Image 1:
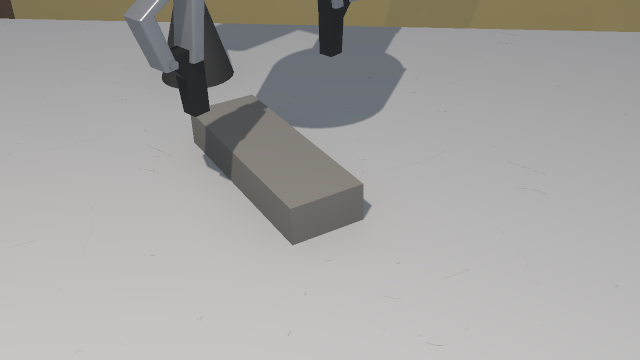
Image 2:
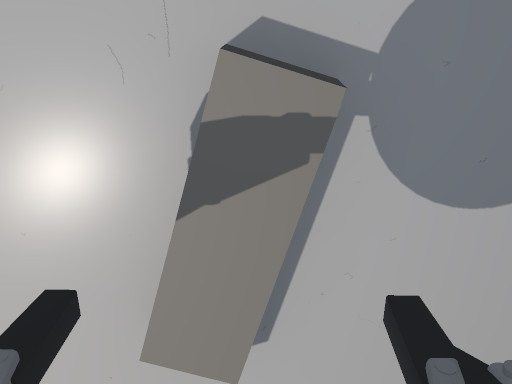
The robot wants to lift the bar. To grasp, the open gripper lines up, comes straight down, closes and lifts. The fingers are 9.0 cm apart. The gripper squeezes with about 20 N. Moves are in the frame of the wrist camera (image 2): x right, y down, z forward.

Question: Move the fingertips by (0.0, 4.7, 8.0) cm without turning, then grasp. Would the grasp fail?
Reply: Yes

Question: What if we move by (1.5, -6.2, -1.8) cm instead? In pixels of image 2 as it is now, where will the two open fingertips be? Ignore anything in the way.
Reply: (111, 81) and (464, 83)

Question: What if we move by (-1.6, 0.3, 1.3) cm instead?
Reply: (46, 304) and (323, 309)

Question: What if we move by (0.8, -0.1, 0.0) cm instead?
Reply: (107, 301) and (412, 306)
